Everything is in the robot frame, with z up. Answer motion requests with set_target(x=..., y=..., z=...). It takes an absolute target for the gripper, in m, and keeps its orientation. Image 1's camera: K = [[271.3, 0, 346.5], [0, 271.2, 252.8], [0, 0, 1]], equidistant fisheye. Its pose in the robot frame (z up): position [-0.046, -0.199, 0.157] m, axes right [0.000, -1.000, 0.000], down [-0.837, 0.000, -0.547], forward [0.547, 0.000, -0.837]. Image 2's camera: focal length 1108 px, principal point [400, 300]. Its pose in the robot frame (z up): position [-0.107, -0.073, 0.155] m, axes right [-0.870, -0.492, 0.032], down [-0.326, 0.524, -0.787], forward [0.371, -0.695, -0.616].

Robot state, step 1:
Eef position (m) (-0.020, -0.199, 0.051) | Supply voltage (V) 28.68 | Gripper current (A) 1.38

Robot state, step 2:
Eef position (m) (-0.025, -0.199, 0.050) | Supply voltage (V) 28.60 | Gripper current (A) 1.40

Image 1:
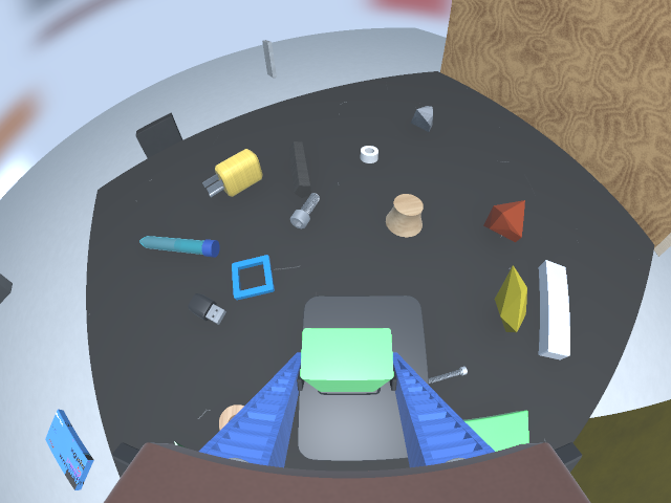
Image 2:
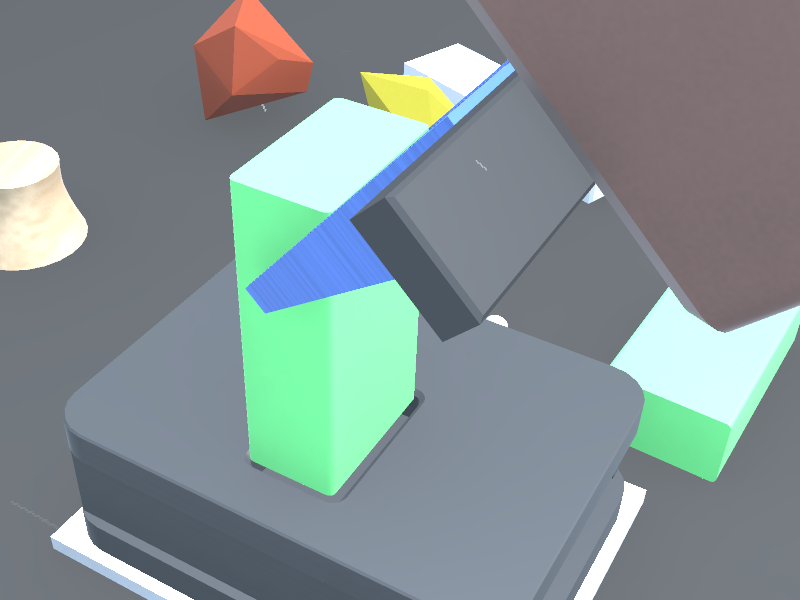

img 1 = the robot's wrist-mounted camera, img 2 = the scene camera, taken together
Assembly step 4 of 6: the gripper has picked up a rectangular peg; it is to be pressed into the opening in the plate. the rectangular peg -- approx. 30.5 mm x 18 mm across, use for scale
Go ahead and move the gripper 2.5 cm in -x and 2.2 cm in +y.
set_target(x=-0.050, y=-0.177, z=0.050)
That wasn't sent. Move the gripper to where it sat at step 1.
set_target(x=-0.020, y=-0.199, z=0.051)
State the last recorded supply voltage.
28.60 V
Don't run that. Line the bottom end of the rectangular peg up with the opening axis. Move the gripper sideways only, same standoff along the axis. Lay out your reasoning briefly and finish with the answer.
Now at (-0.025, -0.199, 0.050)
Move by (0.000, -0.001, 0.000)
x: -0.025 + 0.000 = -0.025
y: -0.199 - 0.001 = -0.200
z: 0.050 + 0.000 = 0.050
=> set_target(x=-0.025, y=-0.200, z=0.050)
